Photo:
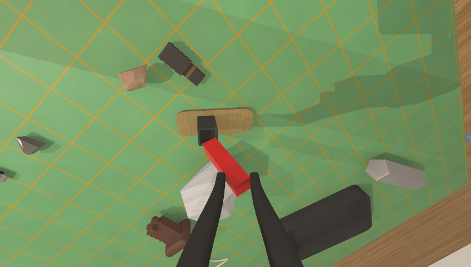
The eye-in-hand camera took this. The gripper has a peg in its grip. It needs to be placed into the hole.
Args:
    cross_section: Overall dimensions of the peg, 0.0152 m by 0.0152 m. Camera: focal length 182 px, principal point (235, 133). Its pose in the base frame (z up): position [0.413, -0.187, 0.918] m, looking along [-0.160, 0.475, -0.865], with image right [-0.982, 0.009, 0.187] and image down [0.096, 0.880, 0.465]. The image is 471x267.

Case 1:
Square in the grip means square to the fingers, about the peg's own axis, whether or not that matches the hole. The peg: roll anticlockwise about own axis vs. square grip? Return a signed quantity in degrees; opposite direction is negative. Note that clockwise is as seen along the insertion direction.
+10

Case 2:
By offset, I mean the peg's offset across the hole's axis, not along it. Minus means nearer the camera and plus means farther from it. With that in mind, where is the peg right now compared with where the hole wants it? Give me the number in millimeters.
+4.1 mm

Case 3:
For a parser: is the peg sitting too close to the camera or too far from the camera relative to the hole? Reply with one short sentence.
It is too far from the camera.

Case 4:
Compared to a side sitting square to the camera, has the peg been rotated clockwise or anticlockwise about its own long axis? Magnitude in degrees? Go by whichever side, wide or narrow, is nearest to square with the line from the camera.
clockwise, 15°

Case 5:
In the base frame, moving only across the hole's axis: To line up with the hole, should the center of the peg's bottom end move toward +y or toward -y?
-y

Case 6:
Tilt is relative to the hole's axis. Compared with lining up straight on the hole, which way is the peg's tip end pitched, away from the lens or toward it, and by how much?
Toward the lens, 7°

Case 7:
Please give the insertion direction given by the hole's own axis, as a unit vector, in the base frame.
[0.00, 0.00, -1.00]

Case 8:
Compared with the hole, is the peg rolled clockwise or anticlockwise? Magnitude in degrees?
anticlockwise, 13°

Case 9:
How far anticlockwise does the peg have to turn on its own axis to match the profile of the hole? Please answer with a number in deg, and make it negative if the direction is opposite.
-13

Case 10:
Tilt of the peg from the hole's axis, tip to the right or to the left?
left

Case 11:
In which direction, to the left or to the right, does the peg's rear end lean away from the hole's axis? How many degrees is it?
right, 21°
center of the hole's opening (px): (207, 137)
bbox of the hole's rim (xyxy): [199, 129, 216, 144]
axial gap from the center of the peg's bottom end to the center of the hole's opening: 12.3 mm
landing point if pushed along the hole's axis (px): (209, 140)
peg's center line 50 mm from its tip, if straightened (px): (214, 177)
